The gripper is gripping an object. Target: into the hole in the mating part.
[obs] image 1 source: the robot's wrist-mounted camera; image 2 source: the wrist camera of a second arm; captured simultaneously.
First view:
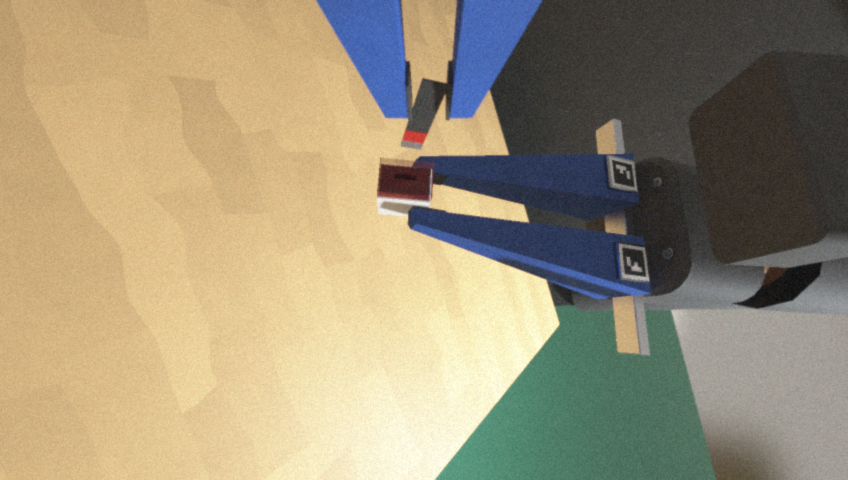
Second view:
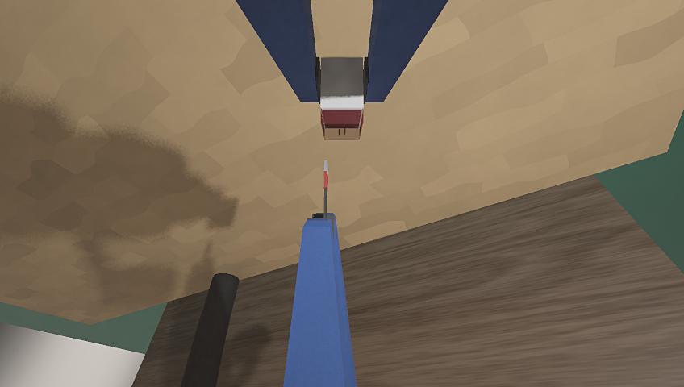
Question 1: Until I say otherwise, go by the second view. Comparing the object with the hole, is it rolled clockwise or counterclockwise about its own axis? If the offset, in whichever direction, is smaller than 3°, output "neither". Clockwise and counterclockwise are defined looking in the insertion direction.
neither

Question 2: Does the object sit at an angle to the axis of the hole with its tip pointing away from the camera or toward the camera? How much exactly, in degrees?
away, 7°

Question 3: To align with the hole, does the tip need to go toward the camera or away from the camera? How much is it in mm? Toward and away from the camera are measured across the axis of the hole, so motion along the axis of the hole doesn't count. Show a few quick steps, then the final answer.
The second view: tip at (326, 163), hole at (341, 133)
The first view: tip at (410, 146), hole at (406, 176)
Let g be the gap along the axis, d the offset away from the second view's camera, and s the offset to the right in the second view
s ≈ -5.8 mm
In the second view it looks 11.0 mm out along the axis: 0.95 g + 0.3 d + 0.01 s = 11.0
In the first view it looks 0.2 mm across the axis (right is positive): -1.0 d + 0.02 s = 0.2
Solving: g = 11.7 mm, d = -0.3 mm
=> away, 0.3 mm
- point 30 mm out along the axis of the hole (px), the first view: (412, 131)
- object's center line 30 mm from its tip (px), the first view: (433, 88)
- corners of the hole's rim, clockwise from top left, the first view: (395, 173), (417, 175), (416, 180), (395, 178)
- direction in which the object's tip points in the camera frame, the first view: [-0.24, 0.26, 0.94]
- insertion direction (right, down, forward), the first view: [-0.11, 0.27, 0.96]
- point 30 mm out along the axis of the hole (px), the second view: (341, 212)
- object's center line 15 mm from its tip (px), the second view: (325, 203)
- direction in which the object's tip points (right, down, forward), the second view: [0.01, -0.98, 0.21]
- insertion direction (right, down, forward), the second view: [0.00, -1.00, 0.09]
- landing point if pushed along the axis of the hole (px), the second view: (326, 132)
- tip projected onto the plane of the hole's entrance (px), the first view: (408, 163)
